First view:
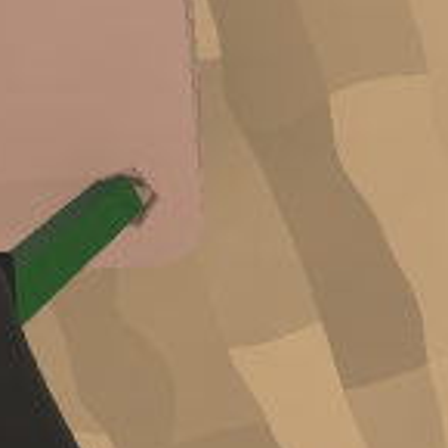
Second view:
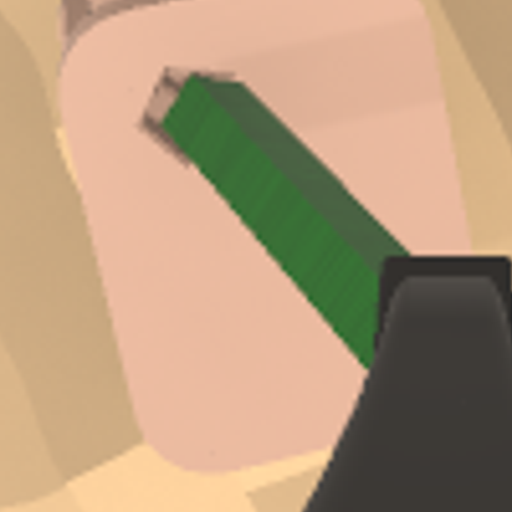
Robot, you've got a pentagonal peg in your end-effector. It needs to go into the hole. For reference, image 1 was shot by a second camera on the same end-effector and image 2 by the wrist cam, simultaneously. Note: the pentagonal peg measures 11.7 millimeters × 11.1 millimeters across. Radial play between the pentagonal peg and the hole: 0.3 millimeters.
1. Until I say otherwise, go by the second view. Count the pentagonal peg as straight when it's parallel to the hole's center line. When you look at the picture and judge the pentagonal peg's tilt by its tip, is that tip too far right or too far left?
The tip is too far left.
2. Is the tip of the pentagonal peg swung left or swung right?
It's swung left.
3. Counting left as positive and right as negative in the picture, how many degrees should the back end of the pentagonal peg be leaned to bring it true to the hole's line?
14.5°
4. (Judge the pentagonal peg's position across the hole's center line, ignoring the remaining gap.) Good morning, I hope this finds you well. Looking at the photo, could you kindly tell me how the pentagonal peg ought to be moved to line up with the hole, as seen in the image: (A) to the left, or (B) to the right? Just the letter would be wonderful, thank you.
A
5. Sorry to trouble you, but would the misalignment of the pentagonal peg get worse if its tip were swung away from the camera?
No
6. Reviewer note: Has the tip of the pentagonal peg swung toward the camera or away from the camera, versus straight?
The tip has swung 3.2° toward the camera.
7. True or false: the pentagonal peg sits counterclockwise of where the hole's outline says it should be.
False.
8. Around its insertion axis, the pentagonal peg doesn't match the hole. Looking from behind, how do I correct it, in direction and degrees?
Counter-clockwise by 9.8°
